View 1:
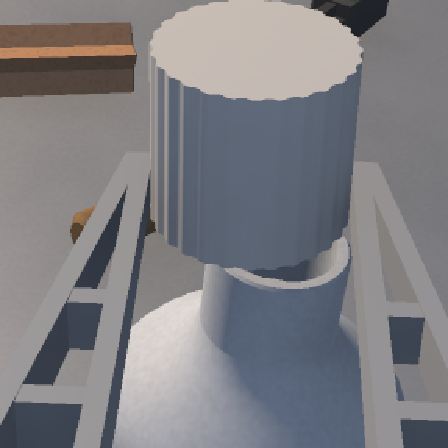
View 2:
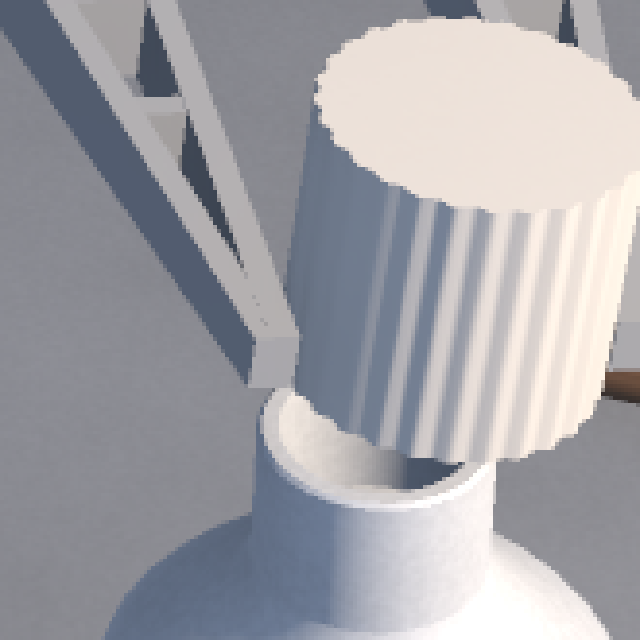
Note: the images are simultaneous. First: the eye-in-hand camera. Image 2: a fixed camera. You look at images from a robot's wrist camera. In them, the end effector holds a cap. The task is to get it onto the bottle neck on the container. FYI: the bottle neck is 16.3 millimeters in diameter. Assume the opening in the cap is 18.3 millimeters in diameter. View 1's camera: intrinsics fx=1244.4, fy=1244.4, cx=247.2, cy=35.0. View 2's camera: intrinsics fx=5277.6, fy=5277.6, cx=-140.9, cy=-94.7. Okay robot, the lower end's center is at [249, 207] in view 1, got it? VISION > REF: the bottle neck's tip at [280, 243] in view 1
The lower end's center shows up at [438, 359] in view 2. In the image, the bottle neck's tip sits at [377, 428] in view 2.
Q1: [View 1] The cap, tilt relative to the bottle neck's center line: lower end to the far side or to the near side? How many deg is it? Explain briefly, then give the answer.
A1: If it were straight, the cap would be seen about 54° from end-on
It's seen about 54° from end-on
Its back end leans 54 - 54 = 0°
Answer: 0°

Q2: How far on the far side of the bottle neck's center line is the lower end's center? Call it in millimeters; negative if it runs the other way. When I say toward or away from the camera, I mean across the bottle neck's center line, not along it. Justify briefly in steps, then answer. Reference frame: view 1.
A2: View 1: lower end at [249, 207], bottle neck at [280, 243]
View 2: lower end at [438, 359], bottle neck at [377, 428]
Let g be the gap along the axis, d the offset away from view 1's camera, and s the offset to the right in view 1
s ≈ -4.1 mm
In view 1 it looks 3.2 mm out along the axis: 0.8 g + 0.61 d + 0.01 s = 3.2
In view 2 it looks 4.9 mm out along the axis: 0.78 g - 0.61 d - 0.14 s = 4.9
Solving: g = 4.8 mm, d = -1.0 mm
Answer: -1.0

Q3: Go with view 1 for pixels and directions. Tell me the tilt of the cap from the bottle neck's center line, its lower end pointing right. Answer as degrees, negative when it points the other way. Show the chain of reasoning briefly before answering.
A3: Lower end at [249, 207]
20 mm back along its center line: [256, 49]
If it were straight, that would be at [272, 51]
The difference has a component of 16.3 px left
At about 9.67 px/mm, that's 16.3 / 9.67 = 1.7 mm
Its back end leans asin(1.7 / 20) = 5° that way, so its lower end points right
Answer: +5
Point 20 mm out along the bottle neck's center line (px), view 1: [305, 92]
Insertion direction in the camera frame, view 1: [-0.12, 0.87, 0.47]
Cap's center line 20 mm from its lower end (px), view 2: [481, 117]
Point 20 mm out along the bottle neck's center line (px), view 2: [393, 190]
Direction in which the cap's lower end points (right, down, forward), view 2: [-0.08, 0.83, 0.54]
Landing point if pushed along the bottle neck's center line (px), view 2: [434, 415]
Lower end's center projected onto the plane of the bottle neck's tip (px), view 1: [244, 242]
